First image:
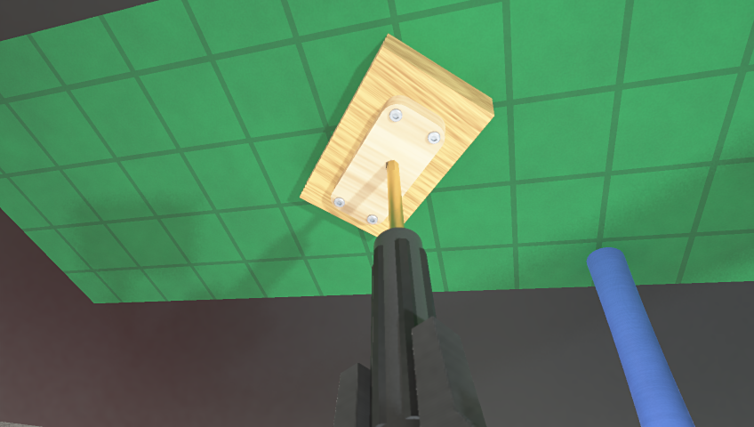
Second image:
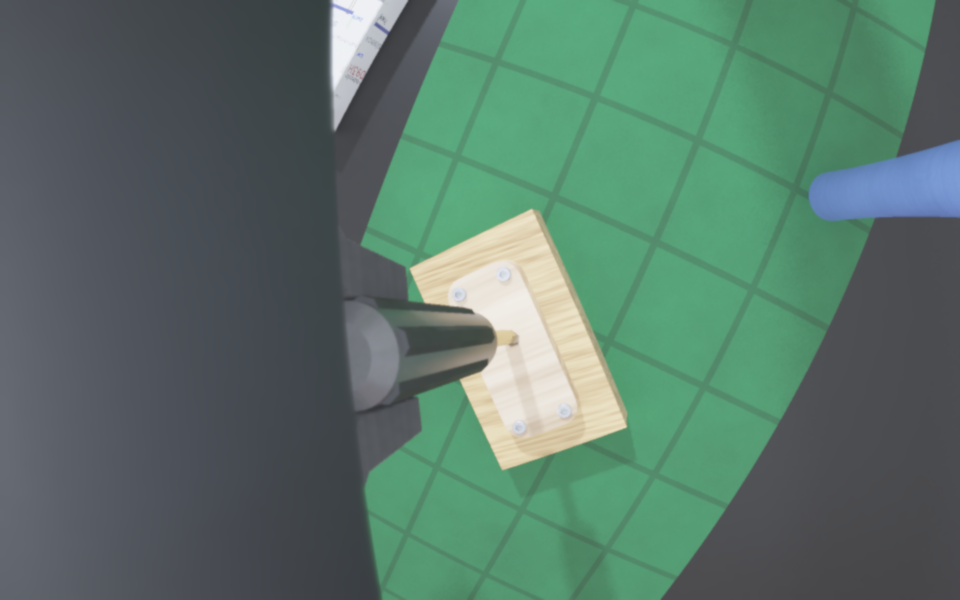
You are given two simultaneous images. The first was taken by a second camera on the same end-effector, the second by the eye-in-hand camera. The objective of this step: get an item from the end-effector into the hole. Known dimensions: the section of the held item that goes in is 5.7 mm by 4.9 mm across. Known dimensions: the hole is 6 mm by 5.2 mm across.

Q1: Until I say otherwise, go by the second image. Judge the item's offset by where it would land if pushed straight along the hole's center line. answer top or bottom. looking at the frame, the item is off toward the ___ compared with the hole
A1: top
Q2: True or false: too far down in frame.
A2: False
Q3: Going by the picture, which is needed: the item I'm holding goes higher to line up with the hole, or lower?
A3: lower
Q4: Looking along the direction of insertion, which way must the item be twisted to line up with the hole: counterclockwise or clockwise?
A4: counterclockwise
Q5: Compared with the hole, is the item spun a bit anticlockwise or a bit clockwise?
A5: clockwise
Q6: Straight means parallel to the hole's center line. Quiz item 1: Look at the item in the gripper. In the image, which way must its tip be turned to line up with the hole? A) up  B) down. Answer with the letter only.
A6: A
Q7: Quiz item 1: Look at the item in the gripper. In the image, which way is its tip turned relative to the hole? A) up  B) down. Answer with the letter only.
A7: B
